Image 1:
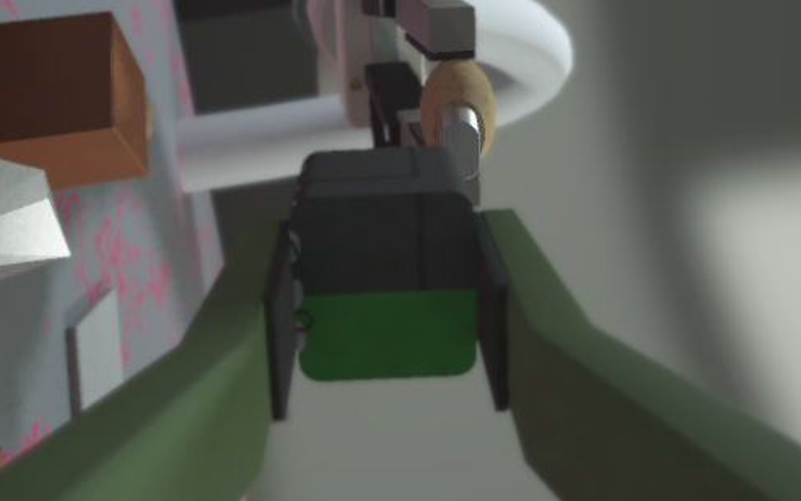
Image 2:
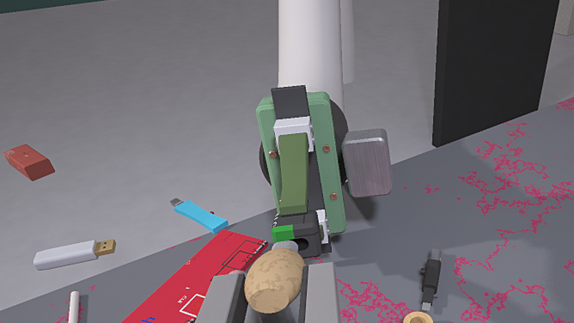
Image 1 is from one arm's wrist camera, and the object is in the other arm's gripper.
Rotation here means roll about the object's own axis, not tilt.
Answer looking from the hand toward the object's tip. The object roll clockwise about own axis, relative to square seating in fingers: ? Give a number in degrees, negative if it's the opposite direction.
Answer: 0
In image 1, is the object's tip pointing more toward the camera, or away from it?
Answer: toward
